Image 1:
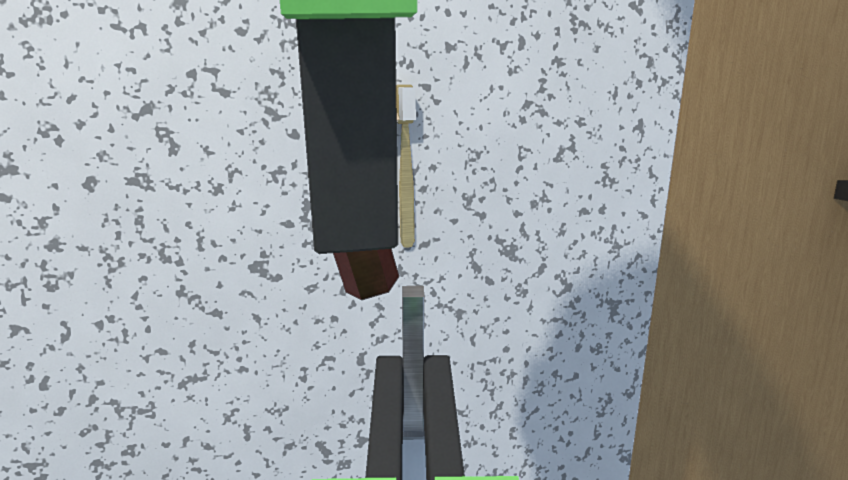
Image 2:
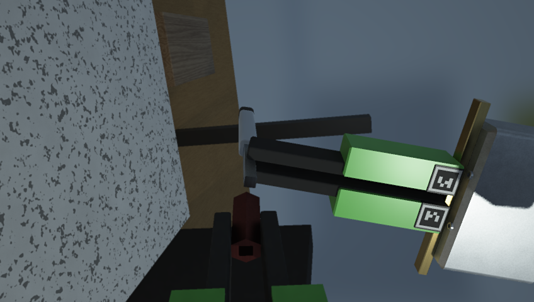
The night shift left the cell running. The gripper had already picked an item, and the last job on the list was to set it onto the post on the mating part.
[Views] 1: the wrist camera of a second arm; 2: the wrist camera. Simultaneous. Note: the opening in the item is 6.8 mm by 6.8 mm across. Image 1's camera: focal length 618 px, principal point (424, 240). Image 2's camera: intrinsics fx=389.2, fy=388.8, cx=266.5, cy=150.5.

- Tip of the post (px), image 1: (413, 291)
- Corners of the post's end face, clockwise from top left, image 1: (401, 285), (423, 285), (424, 297), (401, 297)
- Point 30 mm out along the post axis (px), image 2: (252, 210)
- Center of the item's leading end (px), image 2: (246, 202)
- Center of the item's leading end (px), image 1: (373, 285)
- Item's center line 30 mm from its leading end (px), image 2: (246, 245)
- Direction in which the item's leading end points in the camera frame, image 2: [-0.03, -0.56, 0.83]
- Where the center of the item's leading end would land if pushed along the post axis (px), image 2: (246, 201)
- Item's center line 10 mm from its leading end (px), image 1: (363, 254)
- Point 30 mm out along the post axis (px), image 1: (412, 192)
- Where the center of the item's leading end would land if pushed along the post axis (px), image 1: (373, 291)
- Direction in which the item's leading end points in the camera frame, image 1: [0.22, 0.87, 0.43]
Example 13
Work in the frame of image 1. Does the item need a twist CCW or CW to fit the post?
It needs a 9° twist CW.
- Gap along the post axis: 1.9 mm
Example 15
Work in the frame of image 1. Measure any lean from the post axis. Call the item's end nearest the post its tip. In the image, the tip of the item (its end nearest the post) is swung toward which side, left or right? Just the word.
right
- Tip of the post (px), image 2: (250, 182)
